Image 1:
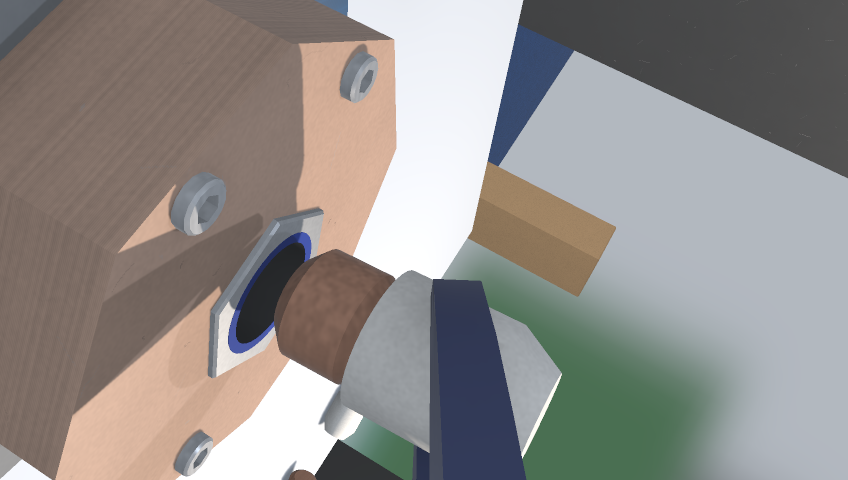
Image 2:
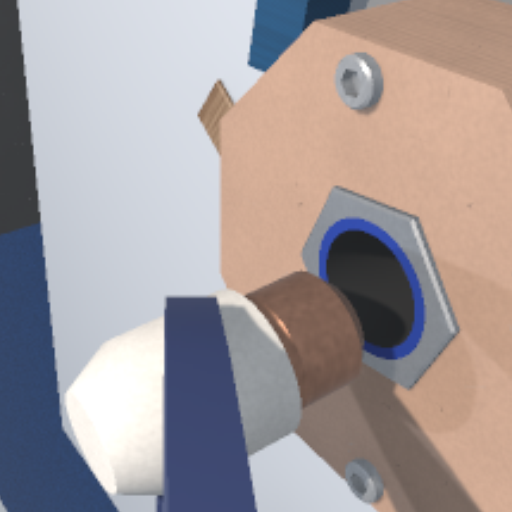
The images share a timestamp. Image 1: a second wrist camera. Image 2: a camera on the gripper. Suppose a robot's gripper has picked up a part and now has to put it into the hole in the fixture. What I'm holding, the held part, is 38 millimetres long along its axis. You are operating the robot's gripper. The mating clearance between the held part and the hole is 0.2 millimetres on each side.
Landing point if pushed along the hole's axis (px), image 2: (361,309)
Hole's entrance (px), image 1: (271,293)
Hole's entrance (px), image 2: (368,289)

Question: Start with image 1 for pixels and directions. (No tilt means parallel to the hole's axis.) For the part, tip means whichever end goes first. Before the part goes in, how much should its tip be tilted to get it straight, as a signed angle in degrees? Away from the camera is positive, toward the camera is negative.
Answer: -4°

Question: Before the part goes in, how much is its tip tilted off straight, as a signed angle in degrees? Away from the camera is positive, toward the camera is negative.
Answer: +4°
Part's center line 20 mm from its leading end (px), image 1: (418,357)
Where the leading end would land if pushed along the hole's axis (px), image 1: (270,278)
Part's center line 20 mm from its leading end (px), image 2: (214,380)
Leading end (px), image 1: (298,295)
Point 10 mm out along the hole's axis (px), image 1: (327,325)
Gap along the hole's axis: 4.9 mm

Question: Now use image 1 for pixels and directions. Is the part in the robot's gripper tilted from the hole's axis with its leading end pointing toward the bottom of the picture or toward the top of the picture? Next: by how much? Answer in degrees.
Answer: 3° down

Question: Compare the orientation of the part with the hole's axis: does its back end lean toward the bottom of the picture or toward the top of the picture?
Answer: Up

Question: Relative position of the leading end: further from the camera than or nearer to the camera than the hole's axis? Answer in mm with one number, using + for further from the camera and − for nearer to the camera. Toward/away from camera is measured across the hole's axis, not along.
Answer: -3.6

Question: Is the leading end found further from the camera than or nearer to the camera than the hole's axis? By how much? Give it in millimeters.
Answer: 3.6 mm nearer
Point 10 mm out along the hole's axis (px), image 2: (311,313)
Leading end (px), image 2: (334,320)
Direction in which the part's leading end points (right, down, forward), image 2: [0.86, -0.36, 0.36]

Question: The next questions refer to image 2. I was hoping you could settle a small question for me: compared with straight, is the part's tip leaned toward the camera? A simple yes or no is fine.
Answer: Yes

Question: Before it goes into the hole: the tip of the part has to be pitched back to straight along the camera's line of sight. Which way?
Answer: Away from the lens

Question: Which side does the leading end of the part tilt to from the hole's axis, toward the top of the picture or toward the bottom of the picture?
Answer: Up

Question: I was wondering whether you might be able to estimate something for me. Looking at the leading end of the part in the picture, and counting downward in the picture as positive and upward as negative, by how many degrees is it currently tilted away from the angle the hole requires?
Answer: -2°
